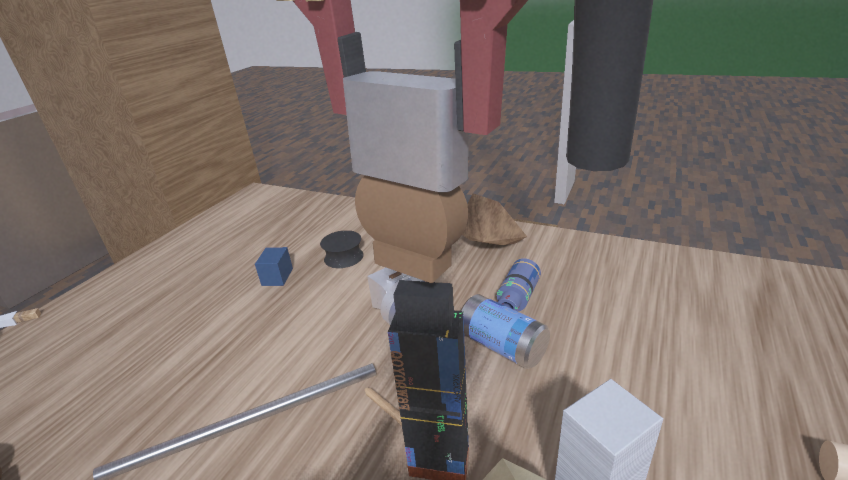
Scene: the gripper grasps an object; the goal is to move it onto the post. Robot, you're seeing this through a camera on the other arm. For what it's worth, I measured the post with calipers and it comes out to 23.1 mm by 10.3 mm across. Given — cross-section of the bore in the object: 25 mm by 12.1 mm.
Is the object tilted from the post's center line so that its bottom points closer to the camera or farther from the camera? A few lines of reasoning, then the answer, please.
If it were straight, the object would be seen about 56° from end-on
It's seen about 58° from end-on
Its top leans 58 - 56 = 2° farther from the camera, so its bottom points closer to the camera
So: Closer
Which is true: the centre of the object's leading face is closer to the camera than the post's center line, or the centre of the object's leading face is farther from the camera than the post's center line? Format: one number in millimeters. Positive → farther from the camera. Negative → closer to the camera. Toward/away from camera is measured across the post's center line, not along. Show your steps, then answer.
Bottom at (412, 264), post at (423, 288)
Gap along the axis ≈ 12.3 mm
Pushed straight on, it lands at (415, 288)
Its miss has a component of 1.1 px farther from the camera
Scale that way ≈ 1.46 px/mm
Offset = 1.1 / 1.46 = 0.8 mm
So: 0.8
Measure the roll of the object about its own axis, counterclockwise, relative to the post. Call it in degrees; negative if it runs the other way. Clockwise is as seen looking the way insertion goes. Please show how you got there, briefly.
Across its bottom, its midline runs from (384, 255) to (442, 274)
Matched to the post, that would run from (379, 261) to (447, 267)
So it's rolled about 21° clockwise
So: -21
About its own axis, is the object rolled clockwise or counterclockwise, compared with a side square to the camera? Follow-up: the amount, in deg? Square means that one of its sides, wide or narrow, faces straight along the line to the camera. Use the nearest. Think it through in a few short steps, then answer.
Across its bottom, its midline runs from (384, 255) to (442, 274)
Square to the camera, that would run from (377, 266) to (447, 262)
So it's rolled about 36° clockwise
So: 36° clockwise
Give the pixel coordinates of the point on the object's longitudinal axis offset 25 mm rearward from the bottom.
(410, 208)
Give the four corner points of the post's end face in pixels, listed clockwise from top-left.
(399, 279), (452, 283), (448, 298), (393, 294)
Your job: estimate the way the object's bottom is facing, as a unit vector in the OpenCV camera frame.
[0.03, 0.87, 0.49]
